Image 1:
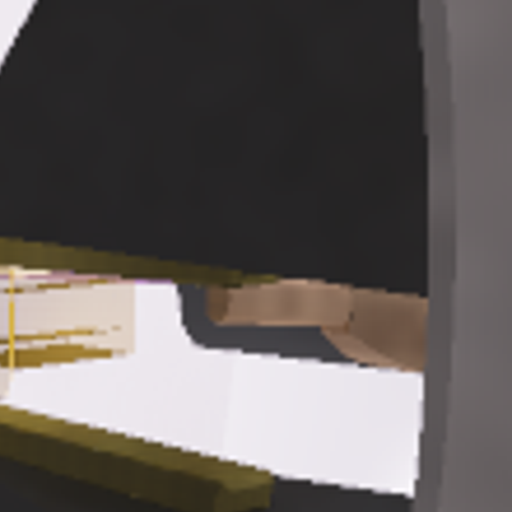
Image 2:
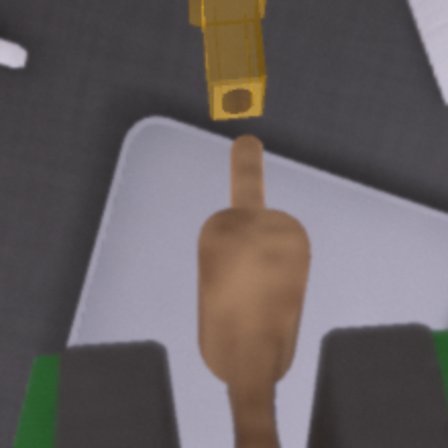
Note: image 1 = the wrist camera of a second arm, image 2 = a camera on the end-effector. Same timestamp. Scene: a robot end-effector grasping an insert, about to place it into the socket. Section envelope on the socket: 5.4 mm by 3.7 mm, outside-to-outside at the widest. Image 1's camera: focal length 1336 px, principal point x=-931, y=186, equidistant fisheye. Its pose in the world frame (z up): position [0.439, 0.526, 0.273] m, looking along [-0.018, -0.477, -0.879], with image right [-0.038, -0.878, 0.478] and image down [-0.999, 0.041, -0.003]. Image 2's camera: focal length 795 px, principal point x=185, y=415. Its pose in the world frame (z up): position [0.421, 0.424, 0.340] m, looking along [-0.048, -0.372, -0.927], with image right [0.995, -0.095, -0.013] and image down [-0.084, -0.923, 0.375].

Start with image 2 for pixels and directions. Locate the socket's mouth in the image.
x=237, y=101

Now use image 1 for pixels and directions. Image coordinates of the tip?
x=217, y=299

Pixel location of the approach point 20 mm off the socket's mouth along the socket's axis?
x=265, y=285

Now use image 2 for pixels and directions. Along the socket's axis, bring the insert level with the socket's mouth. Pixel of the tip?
x=239, y=80

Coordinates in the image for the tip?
x=246, y=154

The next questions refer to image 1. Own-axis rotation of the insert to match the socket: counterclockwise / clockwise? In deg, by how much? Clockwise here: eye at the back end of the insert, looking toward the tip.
Counterclockwise, 2 degrees

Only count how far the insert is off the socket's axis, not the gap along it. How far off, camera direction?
4.4 mm too close to the camera.

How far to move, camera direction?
4.4 mm away from the camera.

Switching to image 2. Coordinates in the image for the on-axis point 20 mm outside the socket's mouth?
x=252, y=267

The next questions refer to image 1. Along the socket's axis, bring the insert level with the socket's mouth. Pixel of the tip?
x=142, y=308

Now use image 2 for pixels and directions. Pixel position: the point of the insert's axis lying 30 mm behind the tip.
x=252, y=378

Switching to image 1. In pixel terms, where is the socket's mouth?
x=104, y=305

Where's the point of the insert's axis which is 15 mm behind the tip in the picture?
x=374, y=304

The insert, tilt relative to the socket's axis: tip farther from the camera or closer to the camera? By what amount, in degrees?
Farther, 24 degrees

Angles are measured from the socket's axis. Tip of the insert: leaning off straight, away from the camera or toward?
Away

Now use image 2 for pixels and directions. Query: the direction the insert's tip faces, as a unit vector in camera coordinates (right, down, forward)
[0.02, -0.84, 0.54]
